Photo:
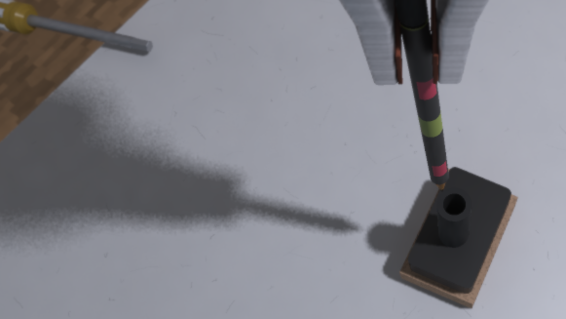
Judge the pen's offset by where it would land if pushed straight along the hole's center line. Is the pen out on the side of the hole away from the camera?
Yes

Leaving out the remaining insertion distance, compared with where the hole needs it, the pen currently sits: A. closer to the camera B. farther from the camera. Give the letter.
B

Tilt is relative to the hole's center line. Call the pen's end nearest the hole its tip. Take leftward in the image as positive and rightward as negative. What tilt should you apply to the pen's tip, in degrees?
3°

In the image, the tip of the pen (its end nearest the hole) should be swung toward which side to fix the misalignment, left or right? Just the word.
left

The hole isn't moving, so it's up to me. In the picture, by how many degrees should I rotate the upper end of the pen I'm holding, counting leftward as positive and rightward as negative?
-3°

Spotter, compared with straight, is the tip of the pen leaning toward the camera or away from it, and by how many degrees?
Toward the camera, 2°

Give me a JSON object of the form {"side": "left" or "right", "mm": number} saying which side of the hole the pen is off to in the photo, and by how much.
{"side": "left", "mm": 5}

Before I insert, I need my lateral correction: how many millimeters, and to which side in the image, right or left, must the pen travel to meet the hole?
5 mm, right
